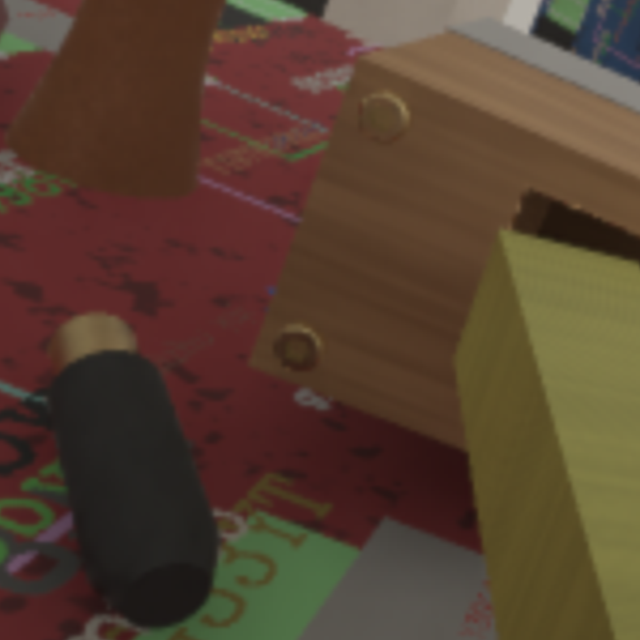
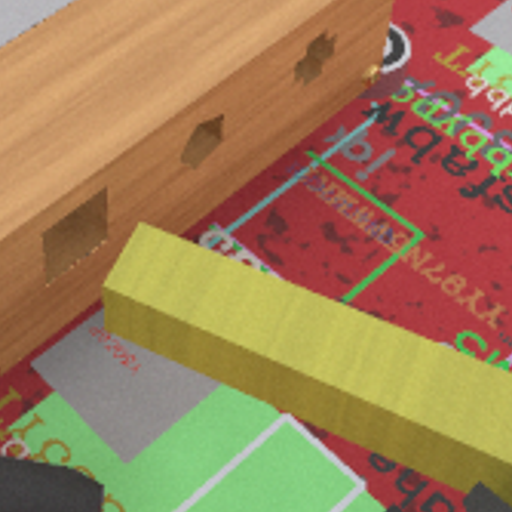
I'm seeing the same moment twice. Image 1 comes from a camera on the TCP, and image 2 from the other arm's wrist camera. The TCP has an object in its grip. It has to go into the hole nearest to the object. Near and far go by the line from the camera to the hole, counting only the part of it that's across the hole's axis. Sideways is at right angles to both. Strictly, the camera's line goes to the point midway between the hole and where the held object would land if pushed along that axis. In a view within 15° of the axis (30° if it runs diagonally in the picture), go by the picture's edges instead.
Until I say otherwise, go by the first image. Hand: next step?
Swing the object's back end 20° left, pivoting on its tip. Roll it 3° clockwise, as seen from its back end. Then push it straight in.
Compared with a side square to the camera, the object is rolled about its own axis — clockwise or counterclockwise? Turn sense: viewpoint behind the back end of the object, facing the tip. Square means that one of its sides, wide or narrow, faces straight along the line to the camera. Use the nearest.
Clockwise
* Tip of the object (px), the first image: (547, 310)
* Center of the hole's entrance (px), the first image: (567, 278)
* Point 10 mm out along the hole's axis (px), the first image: (552, 301)
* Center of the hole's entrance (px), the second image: (76, 236)
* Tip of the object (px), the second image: (122, 276)
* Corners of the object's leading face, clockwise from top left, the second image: (140, 221), (140, 267), (104, 330), (102, 285)
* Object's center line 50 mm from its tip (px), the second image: (361, 378)
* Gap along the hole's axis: 14 mm
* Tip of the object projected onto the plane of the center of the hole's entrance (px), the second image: (76, 236)
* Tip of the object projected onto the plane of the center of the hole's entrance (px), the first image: (567, 277)
